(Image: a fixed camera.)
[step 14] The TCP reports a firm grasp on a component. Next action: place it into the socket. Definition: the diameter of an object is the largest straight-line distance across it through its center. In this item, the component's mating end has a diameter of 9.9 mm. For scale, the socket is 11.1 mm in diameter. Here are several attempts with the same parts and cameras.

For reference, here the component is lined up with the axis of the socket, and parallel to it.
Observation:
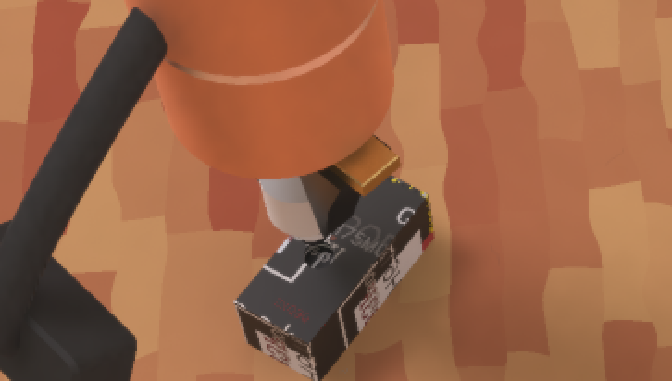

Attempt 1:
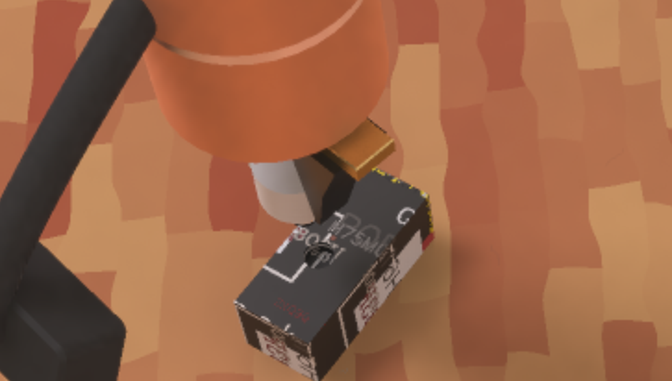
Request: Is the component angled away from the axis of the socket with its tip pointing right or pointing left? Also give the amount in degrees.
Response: left, 0.9°

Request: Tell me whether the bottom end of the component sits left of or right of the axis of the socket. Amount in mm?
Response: left, 1.9 mm

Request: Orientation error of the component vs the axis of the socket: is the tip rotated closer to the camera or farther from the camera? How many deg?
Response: farther, 6.1°

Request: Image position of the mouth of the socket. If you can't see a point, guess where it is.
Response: (319, 255)

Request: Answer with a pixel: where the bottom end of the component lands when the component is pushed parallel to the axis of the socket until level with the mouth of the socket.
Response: (313, 255)

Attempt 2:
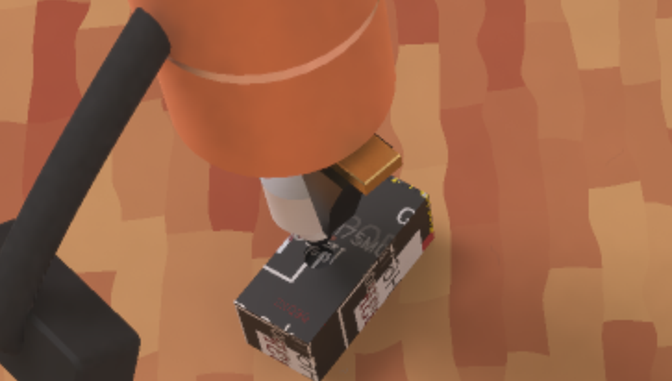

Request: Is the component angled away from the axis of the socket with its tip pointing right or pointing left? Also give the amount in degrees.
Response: right, 1.4°

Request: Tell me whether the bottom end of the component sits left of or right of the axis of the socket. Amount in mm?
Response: right, 1.4 mm

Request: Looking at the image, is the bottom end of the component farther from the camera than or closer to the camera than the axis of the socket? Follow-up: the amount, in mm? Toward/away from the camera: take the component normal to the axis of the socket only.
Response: farther, 0.8 mm

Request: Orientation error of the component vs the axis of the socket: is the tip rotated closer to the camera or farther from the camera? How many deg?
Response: closer, 2.6°

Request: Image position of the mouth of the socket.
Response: (319, 255)

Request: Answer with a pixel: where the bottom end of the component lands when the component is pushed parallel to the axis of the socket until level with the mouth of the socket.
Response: (322, 252)

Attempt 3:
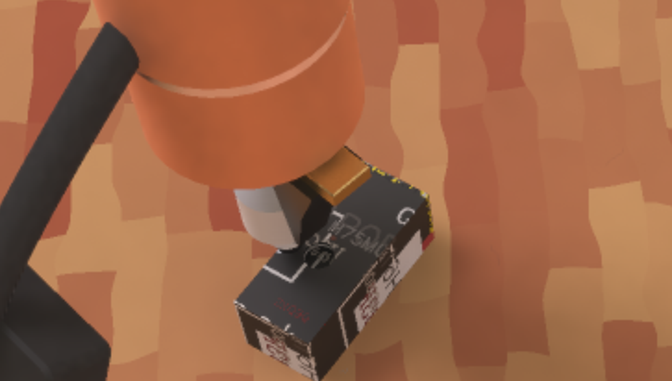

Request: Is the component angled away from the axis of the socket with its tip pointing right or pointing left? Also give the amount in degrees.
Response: 0.0°

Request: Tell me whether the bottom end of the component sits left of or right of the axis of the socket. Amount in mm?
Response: left, 8.9 mm

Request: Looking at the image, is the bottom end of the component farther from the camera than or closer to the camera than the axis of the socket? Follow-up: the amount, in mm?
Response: farther, 5.9 mm

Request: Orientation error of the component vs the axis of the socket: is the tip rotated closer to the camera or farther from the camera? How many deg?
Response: 0.0°

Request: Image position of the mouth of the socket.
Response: (319, 255)

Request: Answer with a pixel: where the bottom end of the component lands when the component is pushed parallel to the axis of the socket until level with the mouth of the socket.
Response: (290, 247)

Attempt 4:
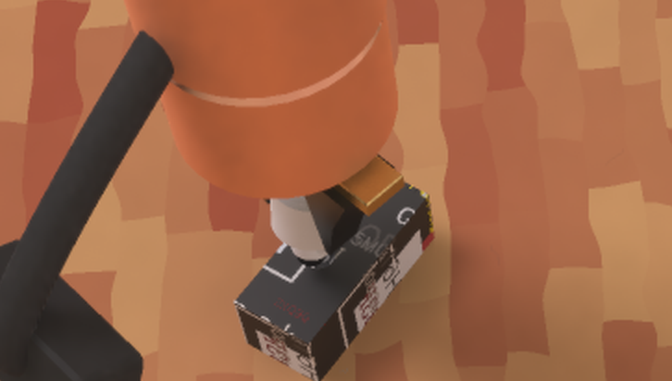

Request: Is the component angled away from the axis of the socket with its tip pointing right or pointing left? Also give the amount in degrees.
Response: left, 8.9°

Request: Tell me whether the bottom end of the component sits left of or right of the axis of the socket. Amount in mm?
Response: left, 2.8 mm

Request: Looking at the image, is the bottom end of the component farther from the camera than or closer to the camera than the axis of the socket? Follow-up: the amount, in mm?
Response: closer, 4.0 mm

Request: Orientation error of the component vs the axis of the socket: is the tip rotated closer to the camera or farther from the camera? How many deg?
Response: closer, 5.4°

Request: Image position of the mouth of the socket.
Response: (319, 255)

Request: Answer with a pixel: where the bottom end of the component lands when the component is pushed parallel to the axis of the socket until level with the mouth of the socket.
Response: (313, 266)

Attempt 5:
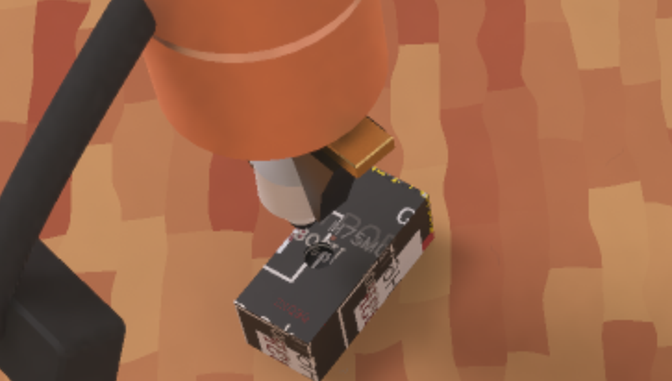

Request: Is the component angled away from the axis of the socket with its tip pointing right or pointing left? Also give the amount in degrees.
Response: left, 3.1°

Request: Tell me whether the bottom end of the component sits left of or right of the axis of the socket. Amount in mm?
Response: left, 2.4 mm

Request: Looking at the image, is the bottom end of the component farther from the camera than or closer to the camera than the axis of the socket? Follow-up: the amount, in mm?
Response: closer, 0.3 mm

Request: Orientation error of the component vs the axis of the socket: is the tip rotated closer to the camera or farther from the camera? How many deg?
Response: farther, 1.7°

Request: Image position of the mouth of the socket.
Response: (319, 255)

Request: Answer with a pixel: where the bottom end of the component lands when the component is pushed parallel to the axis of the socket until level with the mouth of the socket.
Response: (312, 257)

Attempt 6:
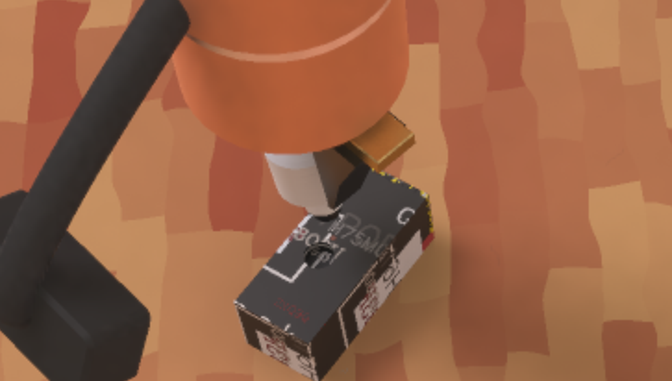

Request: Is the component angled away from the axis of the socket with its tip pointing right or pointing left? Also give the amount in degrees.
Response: right, 4.0°

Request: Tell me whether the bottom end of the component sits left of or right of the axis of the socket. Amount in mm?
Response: right, 6.1 mm

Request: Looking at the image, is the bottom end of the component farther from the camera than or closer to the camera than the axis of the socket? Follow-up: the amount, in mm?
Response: farther, 3.4 mm

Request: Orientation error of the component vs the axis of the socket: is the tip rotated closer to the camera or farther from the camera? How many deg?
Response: closer, 6.3°

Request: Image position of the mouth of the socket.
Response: (319, 255)

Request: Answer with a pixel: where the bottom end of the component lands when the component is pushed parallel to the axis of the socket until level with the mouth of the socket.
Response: (334, 243)
